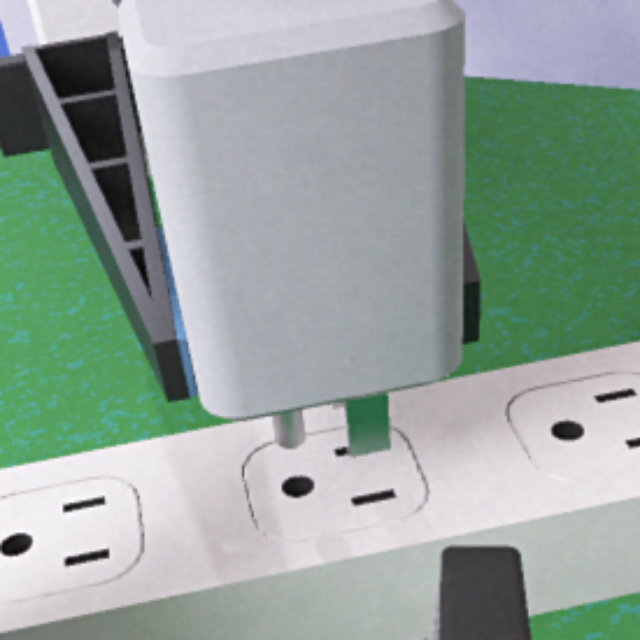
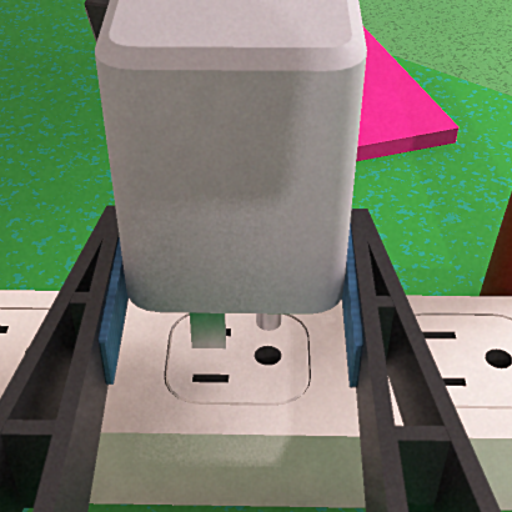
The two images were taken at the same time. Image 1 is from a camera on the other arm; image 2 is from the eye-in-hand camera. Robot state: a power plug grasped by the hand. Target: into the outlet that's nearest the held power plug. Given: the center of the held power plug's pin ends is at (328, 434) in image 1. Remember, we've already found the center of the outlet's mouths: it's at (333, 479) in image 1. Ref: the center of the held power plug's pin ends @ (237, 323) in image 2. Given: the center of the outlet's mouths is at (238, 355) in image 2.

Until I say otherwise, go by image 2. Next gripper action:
It's lined up and straight, so push it straight in.
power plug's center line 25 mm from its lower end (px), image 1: (312, 290)
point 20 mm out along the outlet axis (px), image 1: (321, 376)
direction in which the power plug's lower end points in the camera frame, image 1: [0.09, 0.71, 0.70]
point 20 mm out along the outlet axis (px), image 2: (237, 278)
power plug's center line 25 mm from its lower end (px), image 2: (236, 218)
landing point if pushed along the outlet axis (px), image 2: (238, 356)
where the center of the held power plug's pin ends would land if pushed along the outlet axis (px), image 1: (332, 477)
